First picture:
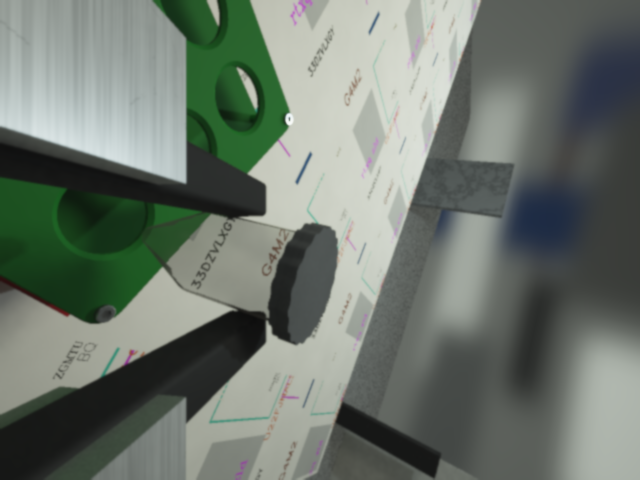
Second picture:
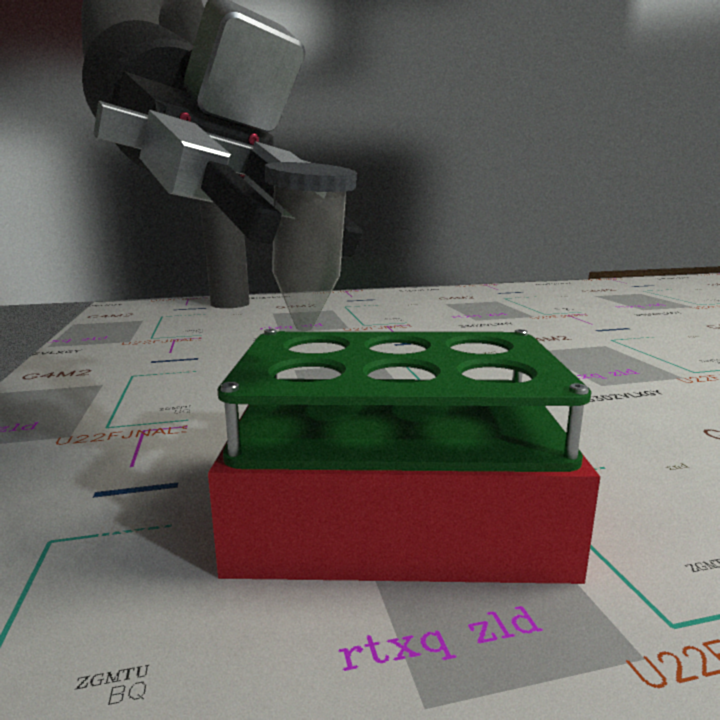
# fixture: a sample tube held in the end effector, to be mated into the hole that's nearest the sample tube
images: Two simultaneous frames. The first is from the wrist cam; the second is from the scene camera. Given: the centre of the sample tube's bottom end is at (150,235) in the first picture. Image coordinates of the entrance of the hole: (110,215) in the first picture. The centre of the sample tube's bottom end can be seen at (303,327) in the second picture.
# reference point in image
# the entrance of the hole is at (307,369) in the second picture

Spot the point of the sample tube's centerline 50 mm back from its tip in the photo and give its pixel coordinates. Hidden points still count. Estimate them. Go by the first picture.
(283,275)
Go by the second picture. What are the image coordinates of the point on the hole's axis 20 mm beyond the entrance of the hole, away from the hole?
(305,321)
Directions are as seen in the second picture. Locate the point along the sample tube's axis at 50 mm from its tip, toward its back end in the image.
(309,197)
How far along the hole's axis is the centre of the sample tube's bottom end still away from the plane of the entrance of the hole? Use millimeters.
18.8 mm
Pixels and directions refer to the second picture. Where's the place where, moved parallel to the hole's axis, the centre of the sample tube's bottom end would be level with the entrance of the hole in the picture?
(305,373)
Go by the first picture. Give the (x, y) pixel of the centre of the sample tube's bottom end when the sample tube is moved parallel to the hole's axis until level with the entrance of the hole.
(120,225)
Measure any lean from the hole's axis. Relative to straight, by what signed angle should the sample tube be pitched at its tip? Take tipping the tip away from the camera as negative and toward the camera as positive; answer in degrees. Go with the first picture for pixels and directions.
-10°
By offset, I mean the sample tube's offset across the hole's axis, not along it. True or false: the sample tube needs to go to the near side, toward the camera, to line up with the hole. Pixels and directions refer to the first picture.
True
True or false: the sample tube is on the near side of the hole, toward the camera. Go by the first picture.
False
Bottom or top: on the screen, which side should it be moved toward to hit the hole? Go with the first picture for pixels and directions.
top
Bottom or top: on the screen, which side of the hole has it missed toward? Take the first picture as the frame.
bottom
